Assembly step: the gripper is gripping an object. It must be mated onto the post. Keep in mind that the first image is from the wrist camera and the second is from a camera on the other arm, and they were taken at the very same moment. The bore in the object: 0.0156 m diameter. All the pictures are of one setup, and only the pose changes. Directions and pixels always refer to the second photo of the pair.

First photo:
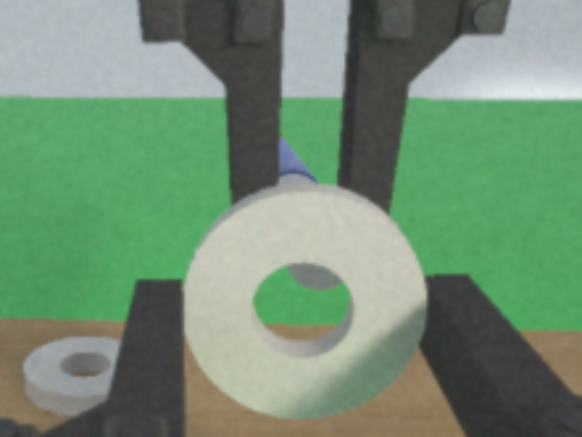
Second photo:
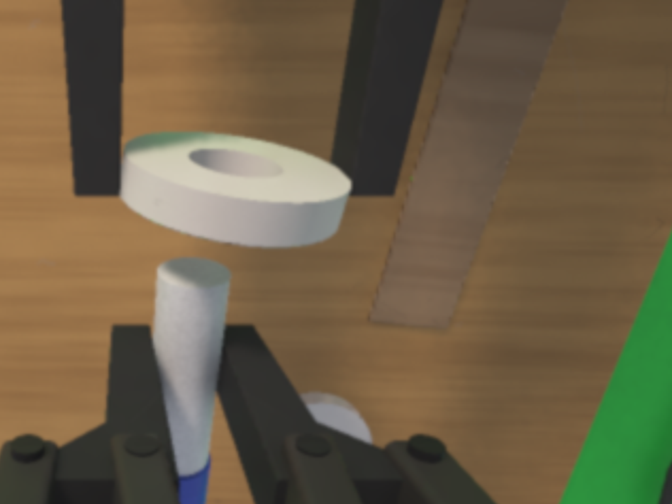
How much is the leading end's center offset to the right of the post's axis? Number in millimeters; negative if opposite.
4.3
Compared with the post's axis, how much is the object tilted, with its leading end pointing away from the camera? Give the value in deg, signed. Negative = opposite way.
-1
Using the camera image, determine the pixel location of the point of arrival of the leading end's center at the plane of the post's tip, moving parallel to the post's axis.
[219, 263]

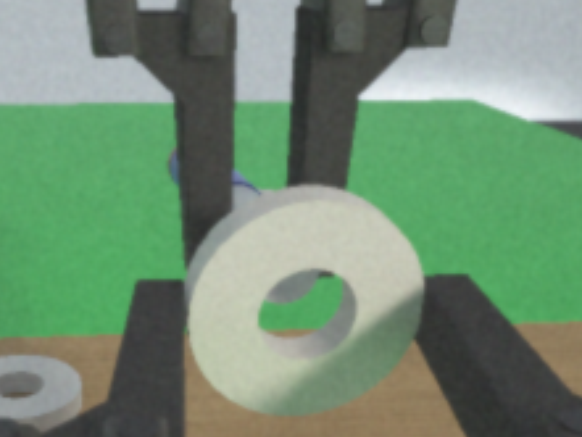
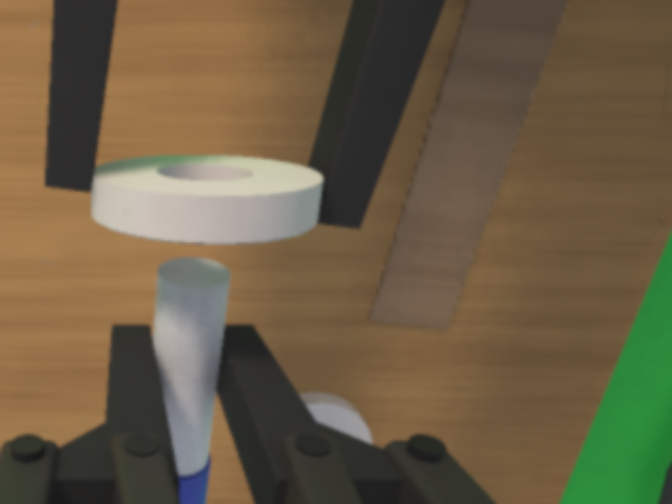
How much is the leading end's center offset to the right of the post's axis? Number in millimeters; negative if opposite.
0.4
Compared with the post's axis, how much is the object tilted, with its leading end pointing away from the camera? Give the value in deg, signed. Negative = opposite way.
-7
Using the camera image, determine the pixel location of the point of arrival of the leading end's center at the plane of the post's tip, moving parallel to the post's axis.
[196, 268]
